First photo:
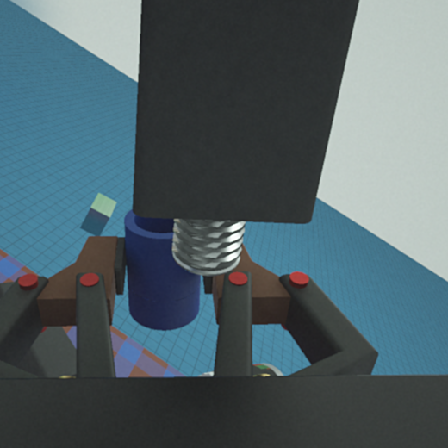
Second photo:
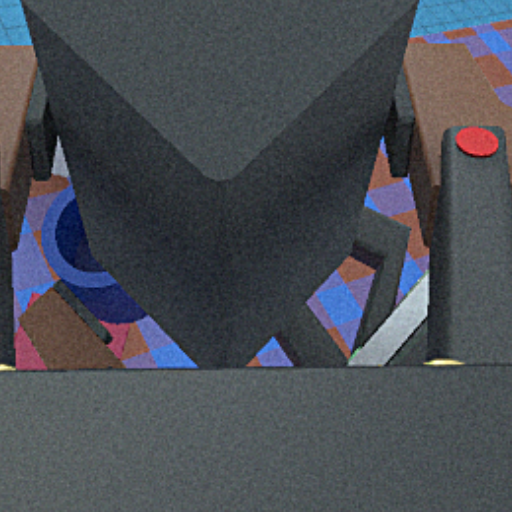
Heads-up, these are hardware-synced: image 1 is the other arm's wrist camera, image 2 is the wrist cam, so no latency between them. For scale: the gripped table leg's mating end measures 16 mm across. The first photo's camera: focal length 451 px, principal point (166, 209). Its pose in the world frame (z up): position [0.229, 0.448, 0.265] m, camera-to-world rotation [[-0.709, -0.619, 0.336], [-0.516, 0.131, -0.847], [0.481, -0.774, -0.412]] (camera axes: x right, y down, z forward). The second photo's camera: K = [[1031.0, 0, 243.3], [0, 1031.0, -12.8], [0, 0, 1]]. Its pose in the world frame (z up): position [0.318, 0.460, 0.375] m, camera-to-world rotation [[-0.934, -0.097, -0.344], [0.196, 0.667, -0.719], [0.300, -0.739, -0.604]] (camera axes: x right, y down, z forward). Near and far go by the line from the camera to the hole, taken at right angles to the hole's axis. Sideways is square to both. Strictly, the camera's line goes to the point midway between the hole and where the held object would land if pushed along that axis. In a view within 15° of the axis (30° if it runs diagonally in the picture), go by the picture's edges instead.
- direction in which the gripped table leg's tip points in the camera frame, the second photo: [-0.02, 0.51, 0.86]
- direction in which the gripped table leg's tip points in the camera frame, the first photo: [-0.05, 0.87, 0.50]
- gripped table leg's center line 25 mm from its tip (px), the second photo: (221, 237)
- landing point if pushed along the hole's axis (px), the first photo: (204, 269)
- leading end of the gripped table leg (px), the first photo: (205, 256)

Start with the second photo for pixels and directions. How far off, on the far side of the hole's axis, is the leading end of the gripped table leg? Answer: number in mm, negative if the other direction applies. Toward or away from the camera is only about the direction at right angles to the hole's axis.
-20.5

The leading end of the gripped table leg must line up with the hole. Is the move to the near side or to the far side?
far side

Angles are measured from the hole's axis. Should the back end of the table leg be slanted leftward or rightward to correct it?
It should be slanted leftward.

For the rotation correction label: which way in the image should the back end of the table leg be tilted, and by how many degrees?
Left, 4°
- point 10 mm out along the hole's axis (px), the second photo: (88, 213)
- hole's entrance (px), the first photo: (163, 218)
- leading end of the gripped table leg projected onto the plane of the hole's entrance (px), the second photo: (223, 283)
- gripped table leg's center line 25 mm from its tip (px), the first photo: (217, 155)
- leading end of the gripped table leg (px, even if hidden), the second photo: (221, 278)
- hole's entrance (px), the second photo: (97, 230)
